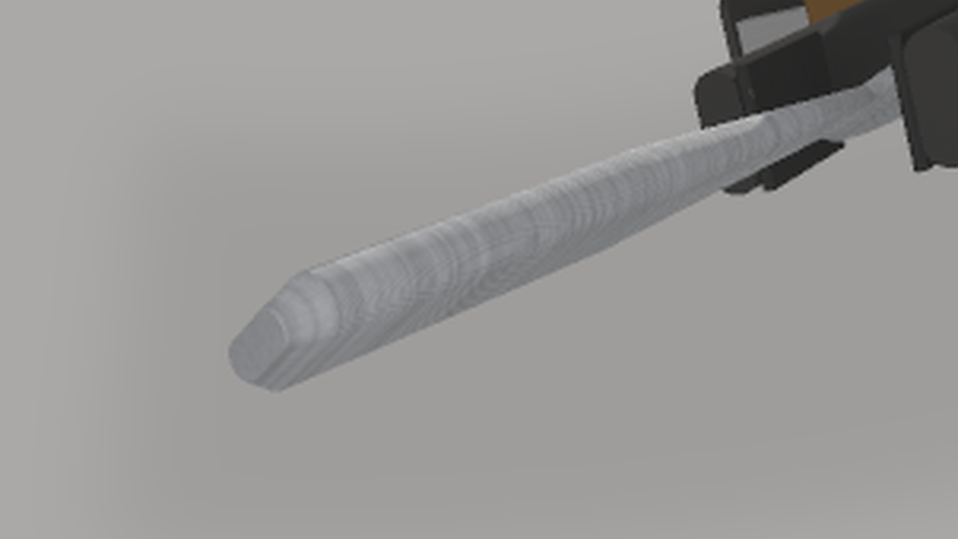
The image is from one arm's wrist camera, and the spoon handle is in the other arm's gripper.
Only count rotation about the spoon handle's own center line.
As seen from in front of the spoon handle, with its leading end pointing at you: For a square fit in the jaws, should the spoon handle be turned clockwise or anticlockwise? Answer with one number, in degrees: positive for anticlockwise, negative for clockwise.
-28

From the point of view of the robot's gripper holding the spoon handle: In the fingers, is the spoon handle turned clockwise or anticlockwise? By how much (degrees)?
28 degrees clockwise

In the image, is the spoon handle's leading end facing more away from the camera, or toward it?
toward

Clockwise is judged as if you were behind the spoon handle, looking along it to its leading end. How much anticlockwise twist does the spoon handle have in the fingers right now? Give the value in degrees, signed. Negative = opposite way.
-28
